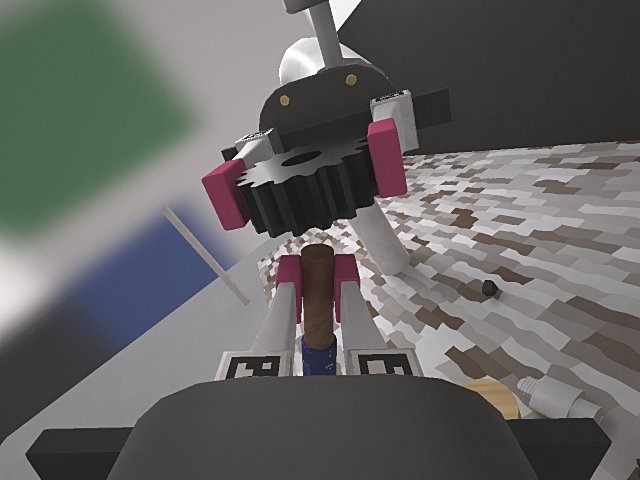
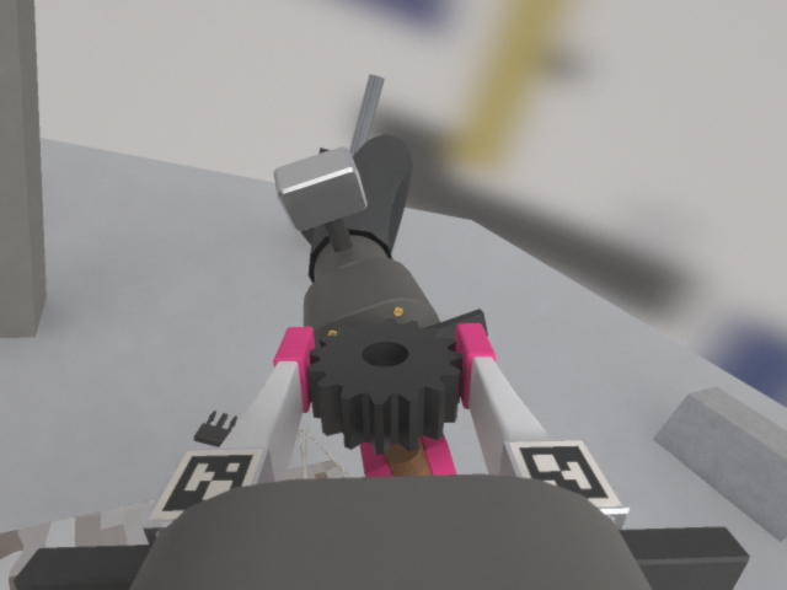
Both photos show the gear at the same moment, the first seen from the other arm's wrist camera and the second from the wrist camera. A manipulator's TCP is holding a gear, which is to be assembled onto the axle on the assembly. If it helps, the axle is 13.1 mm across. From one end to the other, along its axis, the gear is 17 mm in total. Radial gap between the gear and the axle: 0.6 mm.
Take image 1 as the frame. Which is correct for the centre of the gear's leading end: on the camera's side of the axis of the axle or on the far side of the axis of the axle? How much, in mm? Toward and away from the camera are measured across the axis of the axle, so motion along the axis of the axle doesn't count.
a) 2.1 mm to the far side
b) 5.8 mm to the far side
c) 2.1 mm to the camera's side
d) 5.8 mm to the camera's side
c
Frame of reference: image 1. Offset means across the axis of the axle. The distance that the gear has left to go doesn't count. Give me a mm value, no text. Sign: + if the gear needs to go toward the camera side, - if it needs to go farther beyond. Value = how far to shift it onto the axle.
-2.1
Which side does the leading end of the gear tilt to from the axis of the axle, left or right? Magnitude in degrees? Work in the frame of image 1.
right, 15 degrees
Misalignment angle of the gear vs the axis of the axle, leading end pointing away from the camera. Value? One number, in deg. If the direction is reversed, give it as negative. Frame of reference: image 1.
0
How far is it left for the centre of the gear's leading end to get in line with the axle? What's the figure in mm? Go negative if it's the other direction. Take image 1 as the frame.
-0.3
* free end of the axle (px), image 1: (317, 251)
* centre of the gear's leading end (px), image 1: (315, 204)
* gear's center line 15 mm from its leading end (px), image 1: (303, 164)
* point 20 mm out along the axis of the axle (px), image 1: (316, 202)
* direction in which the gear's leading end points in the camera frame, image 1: [0.28, 0.86, 0.44]
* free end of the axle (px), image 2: (402, 446)
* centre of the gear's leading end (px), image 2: (386, 398)
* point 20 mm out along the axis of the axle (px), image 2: (386, 403)
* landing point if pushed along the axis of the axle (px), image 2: (401, 441)
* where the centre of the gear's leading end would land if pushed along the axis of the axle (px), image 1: (316, 253)
